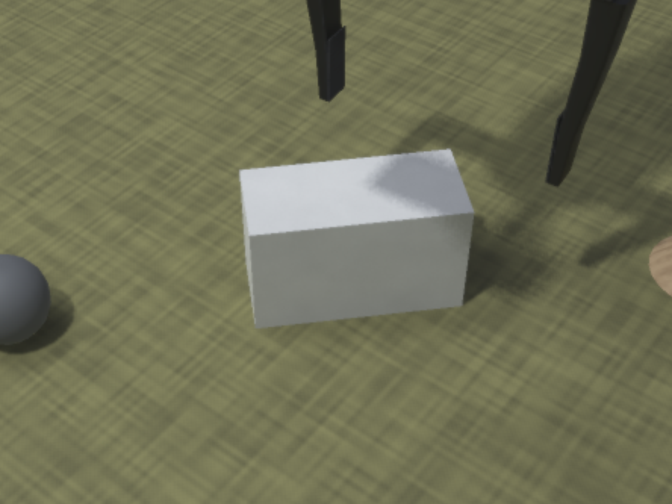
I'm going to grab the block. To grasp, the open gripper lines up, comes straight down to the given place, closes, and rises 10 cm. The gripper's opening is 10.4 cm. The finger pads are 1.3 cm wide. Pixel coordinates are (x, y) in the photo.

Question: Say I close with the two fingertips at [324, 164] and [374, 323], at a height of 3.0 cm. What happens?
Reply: It's held firmly, and lifts cleanly.
